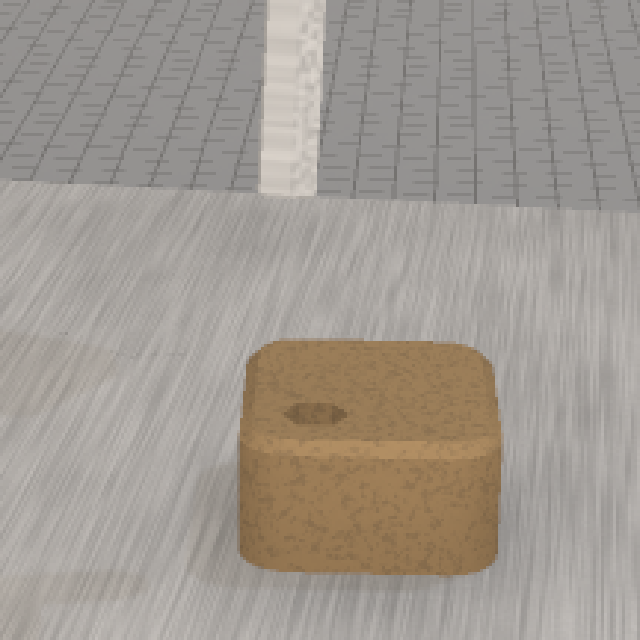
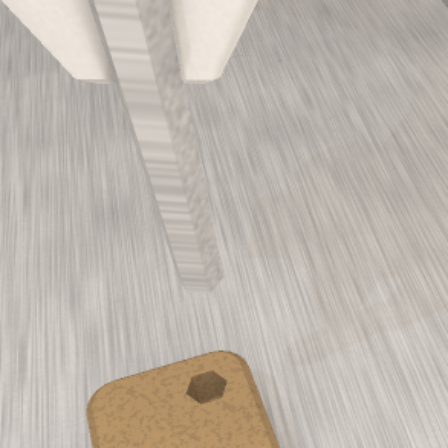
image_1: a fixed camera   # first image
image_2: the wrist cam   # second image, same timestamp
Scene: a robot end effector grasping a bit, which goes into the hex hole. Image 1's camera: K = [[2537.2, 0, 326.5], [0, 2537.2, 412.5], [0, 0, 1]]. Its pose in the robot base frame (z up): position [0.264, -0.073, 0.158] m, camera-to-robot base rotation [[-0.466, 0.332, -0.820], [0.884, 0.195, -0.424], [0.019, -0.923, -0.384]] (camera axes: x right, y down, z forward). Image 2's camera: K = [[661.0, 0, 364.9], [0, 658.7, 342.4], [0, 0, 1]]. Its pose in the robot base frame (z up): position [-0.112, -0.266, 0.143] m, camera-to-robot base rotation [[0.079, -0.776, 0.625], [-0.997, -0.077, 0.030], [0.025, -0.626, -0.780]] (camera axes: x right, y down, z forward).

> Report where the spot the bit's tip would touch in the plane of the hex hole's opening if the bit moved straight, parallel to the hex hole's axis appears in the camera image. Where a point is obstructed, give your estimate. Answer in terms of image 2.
(225, 376)

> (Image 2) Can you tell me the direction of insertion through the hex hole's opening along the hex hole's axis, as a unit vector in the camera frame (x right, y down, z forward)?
[-0.03, 0.63, 0.78]

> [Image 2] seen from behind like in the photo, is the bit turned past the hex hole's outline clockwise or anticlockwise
clockwise

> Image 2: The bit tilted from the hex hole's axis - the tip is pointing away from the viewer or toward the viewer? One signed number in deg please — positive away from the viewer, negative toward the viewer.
12

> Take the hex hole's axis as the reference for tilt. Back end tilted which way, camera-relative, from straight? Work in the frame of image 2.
Toward the camera.

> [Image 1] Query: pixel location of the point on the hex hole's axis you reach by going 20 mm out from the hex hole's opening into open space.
(318, 280)

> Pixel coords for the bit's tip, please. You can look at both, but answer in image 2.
(200, 276)

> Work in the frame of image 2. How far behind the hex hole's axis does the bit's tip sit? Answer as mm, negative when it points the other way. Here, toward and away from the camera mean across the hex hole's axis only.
1.5

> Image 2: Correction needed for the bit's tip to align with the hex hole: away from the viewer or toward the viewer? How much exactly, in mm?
Toward, 1.5 mm

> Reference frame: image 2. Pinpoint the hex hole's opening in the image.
(206, 387)

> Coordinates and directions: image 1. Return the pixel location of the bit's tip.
(286, 195)

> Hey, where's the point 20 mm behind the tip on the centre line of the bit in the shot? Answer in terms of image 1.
(293, 47)

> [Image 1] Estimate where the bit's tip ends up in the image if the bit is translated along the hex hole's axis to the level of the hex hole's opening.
(283, 416)

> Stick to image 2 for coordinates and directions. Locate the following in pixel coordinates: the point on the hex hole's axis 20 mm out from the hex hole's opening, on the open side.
(190, 330)

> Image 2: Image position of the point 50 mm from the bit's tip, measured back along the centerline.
(142, 58)

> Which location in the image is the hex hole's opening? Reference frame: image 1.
(315, 414)

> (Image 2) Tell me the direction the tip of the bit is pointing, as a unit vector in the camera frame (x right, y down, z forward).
[-0.08, 0.45, 0.89]
